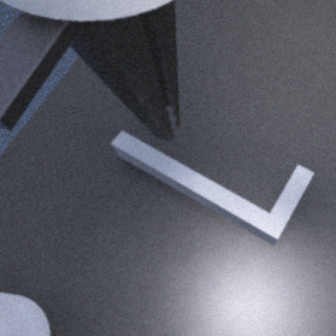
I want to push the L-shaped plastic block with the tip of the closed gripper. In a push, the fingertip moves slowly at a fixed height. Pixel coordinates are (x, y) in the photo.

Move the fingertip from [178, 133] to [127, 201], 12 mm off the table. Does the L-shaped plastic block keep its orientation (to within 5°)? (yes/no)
no

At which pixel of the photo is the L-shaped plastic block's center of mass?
[218, 189]

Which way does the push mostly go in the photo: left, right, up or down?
down
